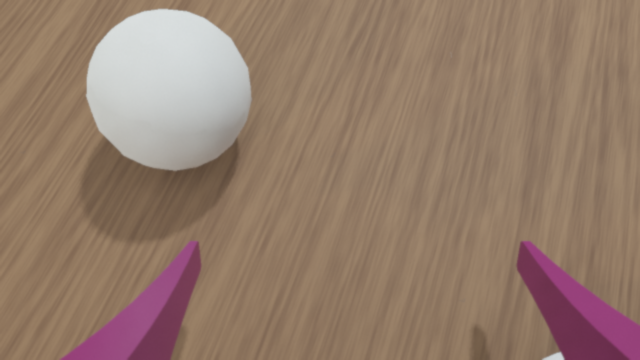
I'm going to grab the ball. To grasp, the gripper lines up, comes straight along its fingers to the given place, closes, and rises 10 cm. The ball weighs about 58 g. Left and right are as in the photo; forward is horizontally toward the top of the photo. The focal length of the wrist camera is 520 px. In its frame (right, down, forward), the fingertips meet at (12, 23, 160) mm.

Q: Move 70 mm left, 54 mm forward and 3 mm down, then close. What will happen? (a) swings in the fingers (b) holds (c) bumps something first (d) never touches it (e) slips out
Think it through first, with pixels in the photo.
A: Open fingertips: (25, 112) and (296, 111)
Their height above the table: 26 mm
Way in: clear.
The fingers overlap it by 24 mm from their tips.
Width at the pads: 55 mm
Once gripped, the pads press on it about 10° from head-on.
Weight: about 58 g
Center of mass: (172, 91)
The pads can hold that.
Answer: b
